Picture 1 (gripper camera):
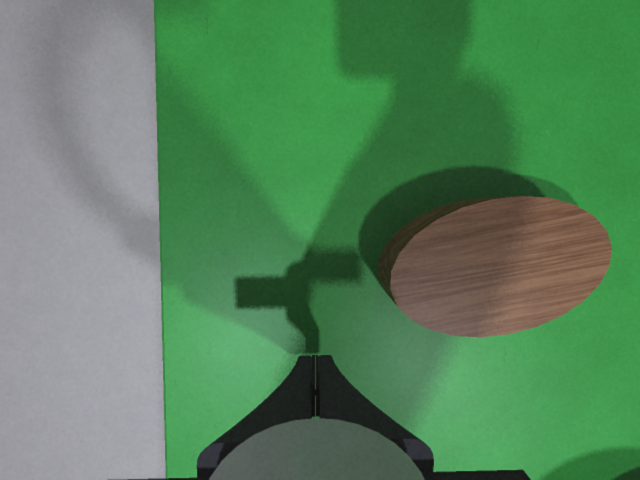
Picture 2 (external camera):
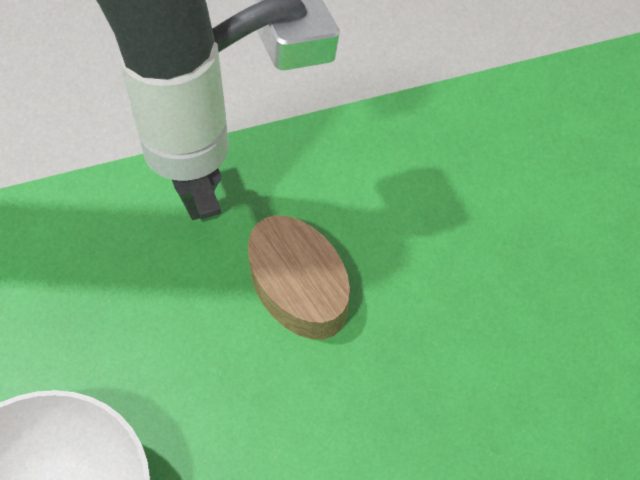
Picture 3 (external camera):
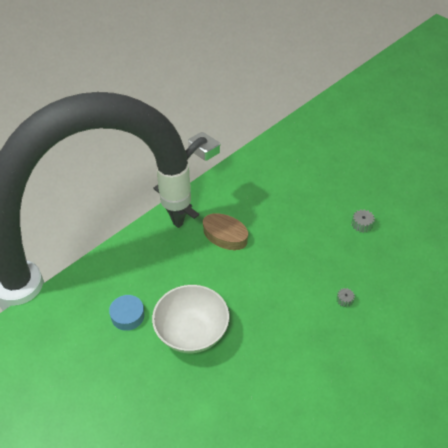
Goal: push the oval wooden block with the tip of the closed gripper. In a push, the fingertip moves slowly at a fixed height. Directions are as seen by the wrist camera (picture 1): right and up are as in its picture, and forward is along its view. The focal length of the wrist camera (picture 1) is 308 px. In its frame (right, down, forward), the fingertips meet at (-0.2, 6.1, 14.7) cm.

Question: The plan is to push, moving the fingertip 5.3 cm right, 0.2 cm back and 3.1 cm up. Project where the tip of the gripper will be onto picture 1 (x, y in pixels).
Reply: (428, 304)

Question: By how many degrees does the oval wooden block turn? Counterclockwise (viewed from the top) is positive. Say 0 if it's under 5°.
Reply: 0

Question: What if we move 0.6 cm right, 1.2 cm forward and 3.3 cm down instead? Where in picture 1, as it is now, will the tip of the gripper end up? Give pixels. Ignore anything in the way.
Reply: (327, 421)

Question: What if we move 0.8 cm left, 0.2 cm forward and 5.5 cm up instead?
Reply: (299, 251)

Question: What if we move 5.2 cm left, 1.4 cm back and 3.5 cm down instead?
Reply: (194, 462)
